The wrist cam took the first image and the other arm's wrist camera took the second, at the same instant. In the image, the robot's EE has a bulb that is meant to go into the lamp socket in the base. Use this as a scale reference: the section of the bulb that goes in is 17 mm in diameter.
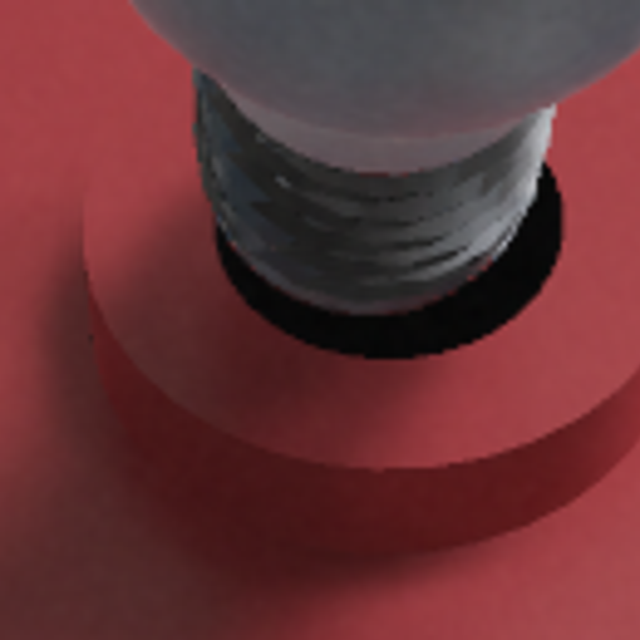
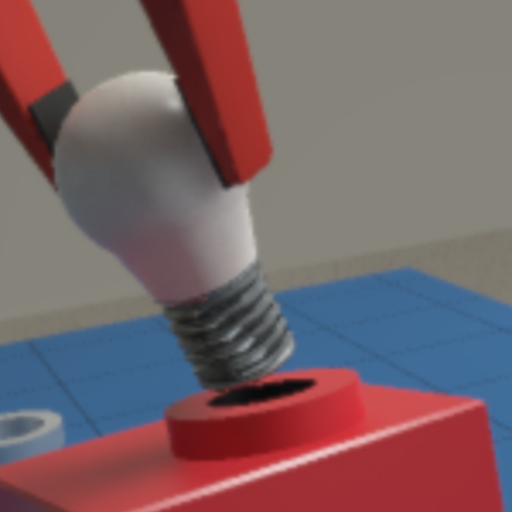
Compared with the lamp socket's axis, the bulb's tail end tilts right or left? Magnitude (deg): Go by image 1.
Right, 2°

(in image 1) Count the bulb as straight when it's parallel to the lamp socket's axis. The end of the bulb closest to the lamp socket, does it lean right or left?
It leans left.

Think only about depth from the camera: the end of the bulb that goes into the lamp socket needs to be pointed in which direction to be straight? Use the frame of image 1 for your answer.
Toward the camera

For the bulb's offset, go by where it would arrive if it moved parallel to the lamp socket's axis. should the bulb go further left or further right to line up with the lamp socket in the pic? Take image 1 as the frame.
further right

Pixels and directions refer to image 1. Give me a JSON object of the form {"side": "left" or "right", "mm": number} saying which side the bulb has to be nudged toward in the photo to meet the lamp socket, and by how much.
{"side": "right", "mm": 1.1}

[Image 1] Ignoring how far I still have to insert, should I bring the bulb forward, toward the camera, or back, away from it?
I should bring it back.
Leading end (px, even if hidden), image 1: [367, 152]
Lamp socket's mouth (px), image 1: [388, 219]
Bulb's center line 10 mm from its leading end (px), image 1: [377, 53]
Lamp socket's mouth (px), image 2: [262, 392]
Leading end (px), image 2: [247, 363]
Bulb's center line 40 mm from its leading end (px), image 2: [137, 136]
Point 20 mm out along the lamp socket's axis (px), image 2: [238, 269]
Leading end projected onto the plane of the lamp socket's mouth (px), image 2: [253, 393]
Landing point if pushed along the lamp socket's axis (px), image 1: [365, 230]
